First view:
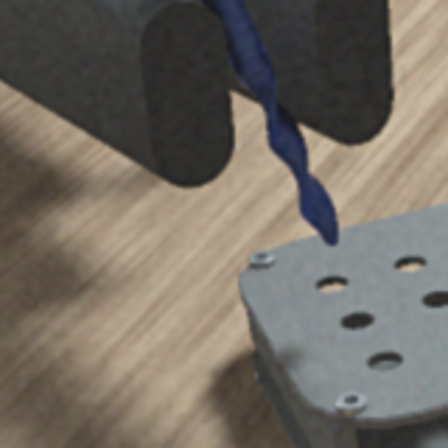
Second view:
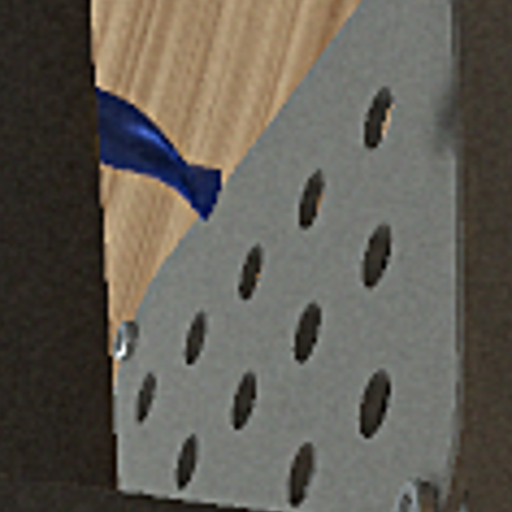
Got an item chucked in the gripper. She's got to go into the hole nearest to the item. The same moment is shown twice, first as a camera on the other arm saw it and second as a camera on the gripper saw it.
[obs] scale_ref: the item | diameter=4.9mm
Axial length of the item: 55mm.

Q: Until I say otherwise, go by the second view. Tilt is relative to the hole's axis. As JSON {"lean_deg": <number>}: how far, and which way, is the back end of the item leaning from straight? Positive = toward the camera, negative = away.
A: {"lean_deg": 7}
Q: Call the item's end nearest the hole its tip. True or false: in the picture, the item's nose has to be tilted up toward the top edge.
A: True
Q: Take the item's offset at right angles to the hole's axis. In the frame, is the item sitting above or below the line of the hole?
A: Above
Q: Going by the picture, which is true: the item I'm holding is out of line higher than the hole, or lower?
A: higher
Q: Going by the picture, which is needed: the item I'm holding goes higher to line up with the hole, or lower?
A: lower
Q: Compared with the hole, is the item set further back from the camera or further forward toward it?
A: Further forward
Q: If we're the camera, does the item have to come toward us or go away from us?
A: away from us
